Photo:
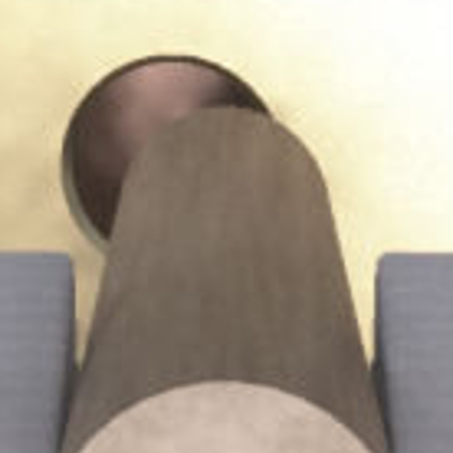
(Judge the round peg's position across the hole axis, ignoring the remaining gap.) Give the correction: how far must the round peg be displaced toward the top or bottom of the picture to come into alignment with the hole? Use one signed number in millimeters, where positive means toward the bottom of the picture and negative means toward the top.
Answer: -2 mm

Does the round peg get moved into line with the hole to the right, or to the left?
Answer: left

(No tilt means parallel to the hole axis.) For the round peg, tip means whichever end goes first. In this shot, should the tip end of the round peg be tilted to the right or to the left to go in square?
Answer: It should be tilted to the right.

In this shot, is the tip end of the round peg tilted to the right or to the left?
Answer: It's tilted to the left.
